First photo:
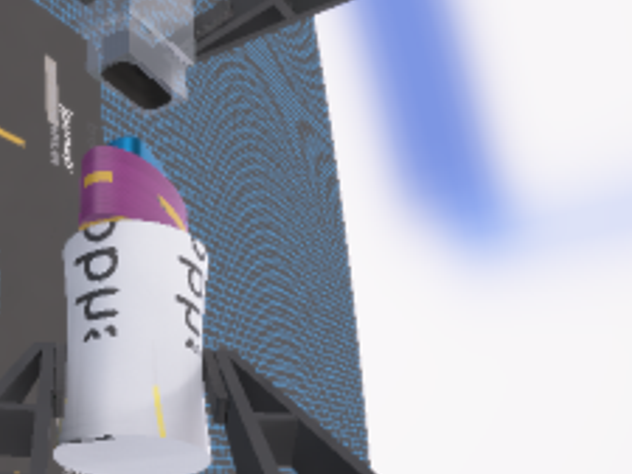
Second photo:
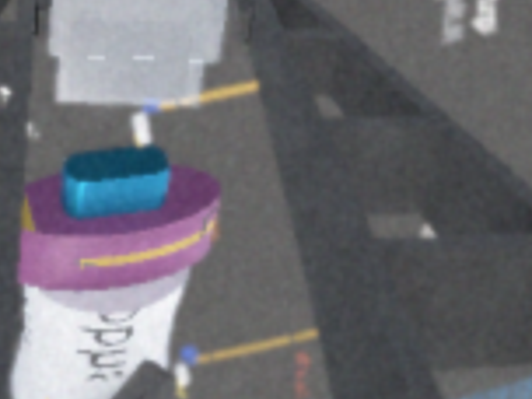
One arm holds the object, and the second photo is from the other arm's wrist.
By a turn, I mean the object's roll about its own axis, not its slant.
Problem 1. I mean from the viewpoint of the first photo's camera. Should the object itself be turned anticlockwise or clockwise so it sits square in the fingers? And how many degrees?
28° clockwise
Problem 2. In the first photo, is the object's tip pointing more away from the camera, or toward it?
Away
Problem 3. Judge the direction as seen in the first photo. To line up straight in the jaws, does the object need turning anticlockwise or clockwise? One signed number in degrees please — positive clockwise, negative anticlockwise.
28
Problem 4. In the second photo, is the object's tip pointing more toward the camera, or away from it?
Toward
